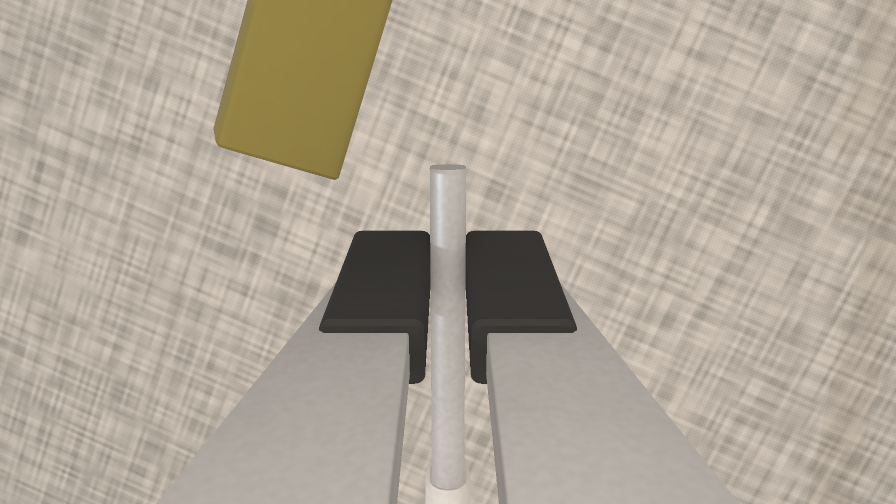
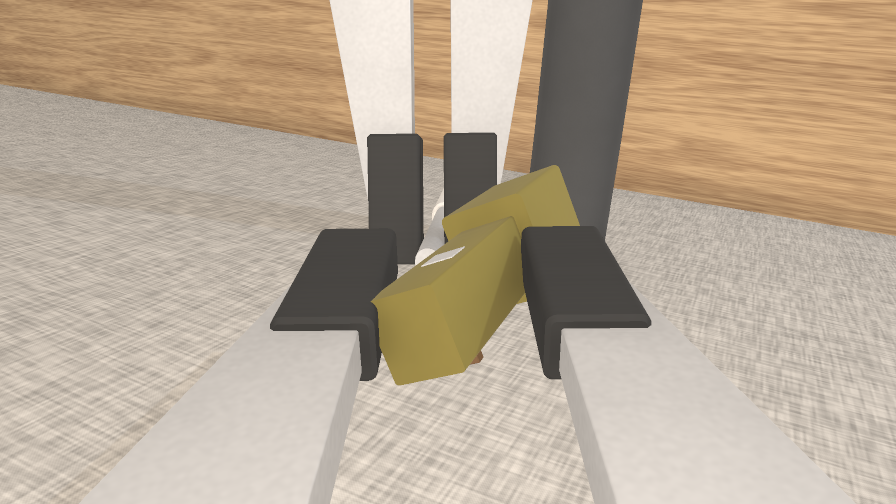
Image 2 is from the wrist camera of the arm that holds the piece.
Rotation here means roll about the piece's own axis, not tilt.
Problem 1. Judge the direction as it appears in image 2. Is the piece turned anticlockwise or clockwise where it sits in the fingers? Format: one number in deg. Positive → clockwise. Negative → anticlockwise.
-22
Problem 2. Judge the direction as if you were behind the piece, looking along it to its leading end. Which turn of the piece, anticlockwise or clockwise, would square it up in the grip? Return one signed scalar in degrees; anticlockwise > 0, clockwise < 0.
-22
